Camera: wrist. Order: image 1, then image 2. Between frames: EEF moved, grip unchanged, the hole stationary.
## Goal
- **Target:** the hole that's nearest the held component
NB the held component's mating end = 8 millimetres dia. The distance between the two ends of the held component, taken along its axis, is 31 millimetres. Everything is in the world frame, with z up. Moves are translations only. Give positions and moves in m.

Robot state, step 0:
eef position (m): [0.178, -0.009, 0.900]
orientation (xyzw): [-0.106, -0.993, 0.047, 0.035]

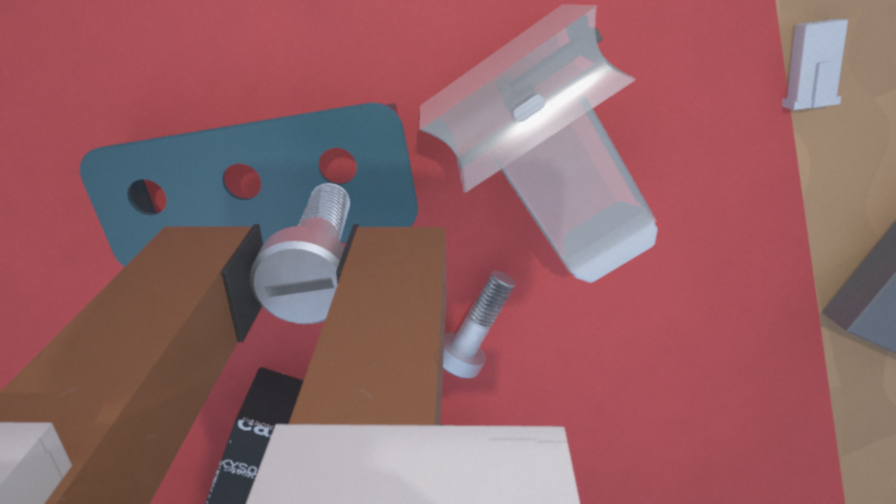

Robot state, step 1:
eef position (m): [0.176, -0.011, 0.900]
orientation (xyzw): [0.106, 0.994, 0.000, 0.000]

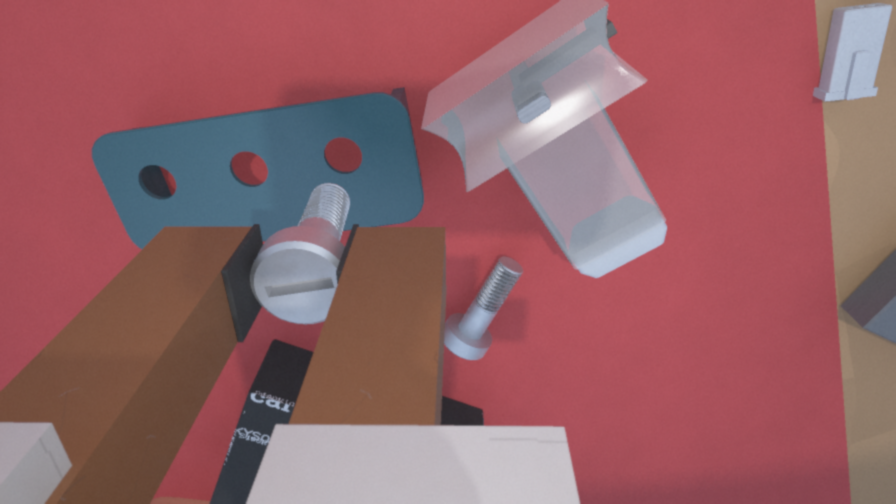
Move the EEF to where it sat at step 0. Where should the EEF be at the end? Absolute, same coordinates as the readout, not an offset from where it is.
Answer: [0.178, -0.009, 0.900]
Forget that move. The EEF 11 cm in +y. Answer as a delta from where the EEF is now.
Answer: [0.000, 0.110, 0.000]
